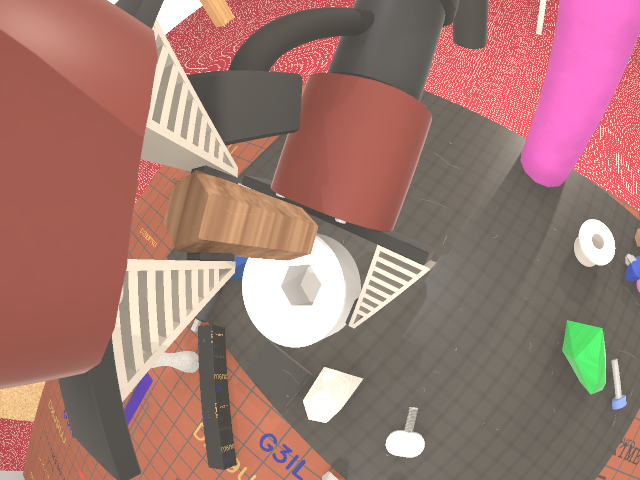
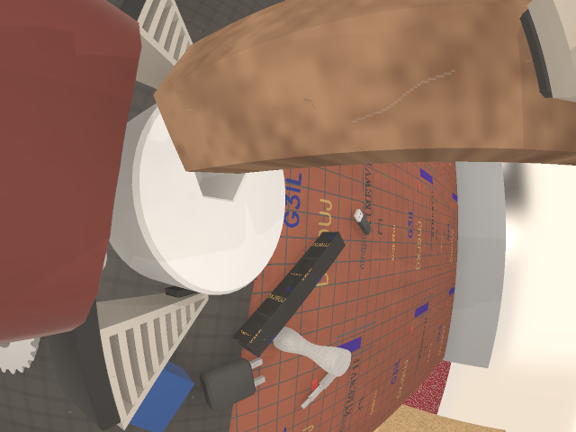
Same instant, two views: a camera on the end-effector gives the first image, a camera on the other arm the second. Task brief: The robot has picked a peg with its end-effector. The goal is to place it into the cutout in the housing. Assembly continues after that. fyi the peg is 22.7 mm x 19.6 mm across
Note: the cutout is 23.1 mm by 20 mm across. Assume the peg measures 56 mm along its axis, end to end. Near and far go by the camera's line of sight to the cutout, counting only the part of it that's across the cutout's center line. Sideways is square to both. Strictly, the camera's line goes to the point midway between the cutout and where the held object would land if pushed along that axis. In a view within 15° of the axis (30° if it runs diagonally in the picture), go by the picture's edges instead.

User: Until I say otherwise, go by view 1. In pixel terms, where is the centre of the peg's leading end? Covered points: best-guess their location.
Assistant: (295, 234)
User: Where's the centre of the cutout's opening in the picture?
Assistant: (299, 285)
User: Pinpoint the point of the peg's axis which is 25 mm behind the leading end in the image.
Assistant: (256, 225)
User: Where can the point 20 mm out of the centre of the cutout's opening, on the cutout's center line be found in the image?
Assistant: (276, 287)
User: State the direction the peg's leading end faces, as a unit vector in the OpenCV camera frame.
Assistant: [0.47, 0.10, 0.88]
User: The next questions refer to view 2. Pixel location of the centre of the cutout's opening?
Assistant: (221, 162)
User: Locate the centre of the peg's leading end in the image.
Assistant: (211, 111)
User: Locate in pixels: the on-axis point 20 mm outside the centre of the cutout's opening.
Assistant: (284, 149)
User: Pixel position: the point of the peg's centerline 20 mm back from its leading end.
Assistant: (333, 80)
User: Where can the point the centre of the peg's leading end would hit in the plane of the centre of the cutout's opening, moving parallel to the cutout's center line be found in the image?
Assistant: (144, 141)
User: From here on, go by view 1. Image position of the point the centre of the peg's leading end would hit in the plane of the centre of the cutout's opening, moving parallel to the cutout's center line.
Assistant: (318, 239)
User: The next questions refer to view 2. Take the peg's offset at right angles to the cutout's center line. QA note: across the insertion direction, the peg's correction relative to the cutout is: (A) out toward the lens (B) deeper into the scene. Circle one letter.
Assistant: B
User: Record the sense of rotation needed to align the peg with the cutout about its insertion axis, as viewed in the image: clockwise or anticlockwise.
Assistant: clockwise
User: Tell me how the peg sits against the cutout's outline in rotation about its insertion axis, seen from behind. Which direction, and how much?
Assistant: Counterclockwise, 9 degrees
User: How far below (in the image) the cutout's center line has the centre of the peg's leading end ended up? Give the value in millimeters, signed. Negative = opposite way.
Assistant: -10.5
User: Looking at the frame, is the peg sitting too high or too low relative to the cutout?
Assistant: Too high
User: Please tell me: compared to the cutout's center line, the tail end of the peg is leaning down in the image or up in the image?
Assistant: Down
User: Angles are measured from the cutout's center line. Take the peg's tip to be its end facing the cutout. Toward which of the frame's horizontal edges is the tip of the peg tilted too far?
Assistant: Toward the top edge
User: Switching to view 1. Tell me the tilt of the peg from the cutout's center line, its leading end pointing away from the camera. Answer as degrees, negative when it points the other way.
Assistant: -3
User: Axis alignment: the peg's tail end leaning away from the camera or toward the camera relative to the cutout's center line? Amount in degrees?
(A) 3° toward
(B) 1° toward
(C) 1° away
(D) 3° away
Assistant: D
